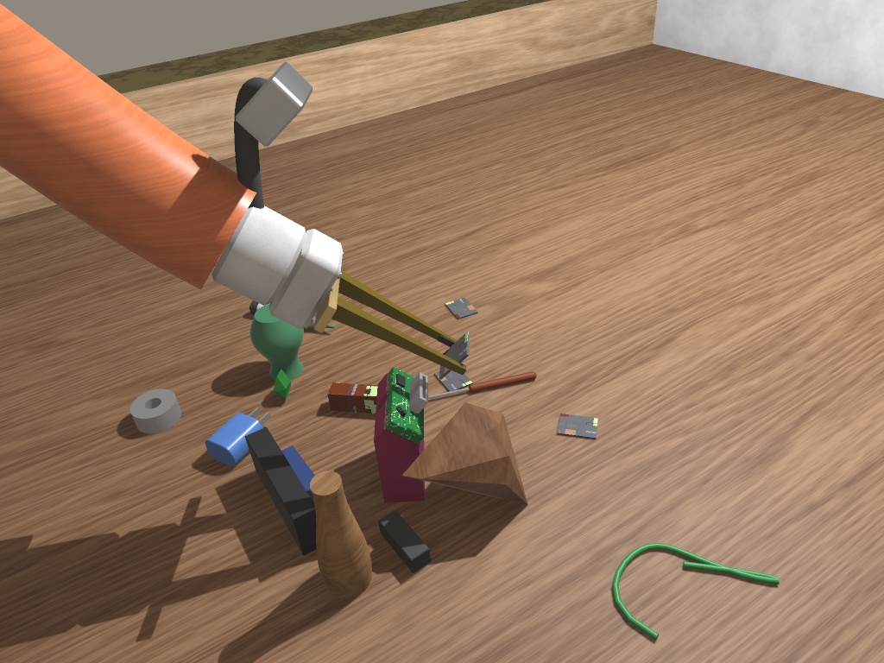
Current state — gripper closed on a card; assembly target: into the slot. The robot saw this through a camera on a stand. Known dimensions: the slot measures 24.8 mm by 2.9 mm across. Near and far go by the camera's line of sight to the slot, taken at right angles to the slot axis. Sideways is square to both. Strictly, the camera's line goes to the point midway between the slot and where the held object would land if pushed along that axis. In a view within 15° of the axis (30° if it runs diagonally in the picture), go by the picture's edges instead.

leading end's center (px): [441, 367]
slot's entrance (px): [424, 386]
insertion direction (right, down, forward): [-0.58, 0.67, 0.47]
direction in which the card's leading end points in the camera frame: [-0.60, 0.56, 0.57]
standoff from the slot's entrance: 22.0 mm
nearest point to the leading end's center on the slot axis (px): [441, 367]
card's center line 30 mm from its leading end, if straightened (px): [465, 340]
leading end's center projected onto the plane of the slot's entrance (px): [424, 386]
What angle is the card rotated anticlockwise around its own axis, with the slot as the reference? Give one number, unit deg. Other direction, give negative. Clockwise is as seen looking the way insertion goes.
-1.5
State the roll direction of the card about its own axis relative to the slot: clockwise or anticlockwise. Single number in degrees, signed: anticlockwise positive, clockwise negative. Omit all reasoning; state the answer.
-1.5
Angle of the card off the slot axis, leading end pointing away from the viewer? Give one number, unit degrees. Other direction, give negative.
6.4
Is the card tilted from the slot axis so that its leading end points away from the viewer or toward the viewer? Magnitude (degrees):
away, 6.4 deg
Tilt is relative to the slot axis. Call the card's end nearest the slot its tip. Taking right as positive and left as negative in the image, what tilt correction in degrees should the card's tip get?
5.3°
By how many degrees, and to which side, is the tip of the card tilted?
5.3° to the left
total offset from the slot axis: 0.4 mm
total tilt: 8.3 deg
